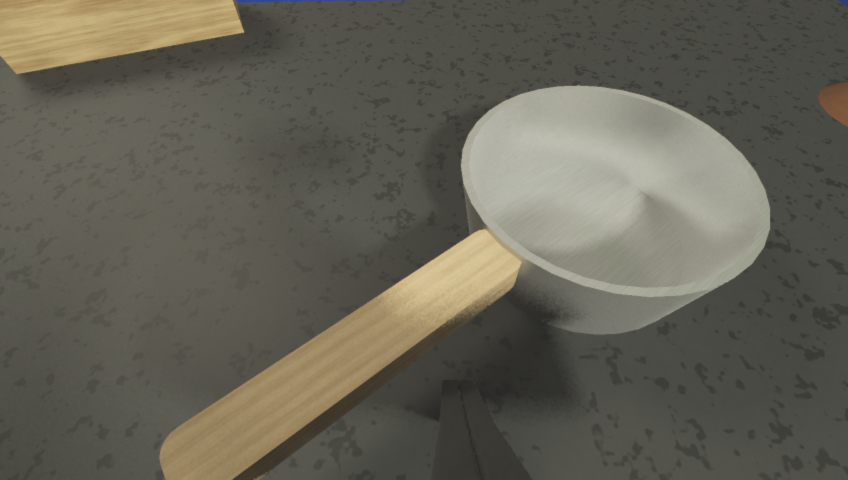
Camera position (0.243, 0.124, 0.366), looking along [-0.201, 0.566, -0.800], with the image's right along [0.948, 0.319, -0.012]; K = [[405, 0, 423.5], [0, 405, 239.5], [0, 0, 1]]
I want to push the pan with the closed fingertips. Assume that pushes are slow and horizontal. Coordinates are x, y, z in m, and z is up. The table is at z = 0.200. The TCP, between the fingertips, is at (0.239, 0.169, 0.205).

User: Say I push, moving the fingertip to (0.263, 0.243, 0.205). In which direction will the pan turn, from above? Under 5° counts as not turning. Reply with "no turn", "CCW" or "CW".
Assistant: no turn
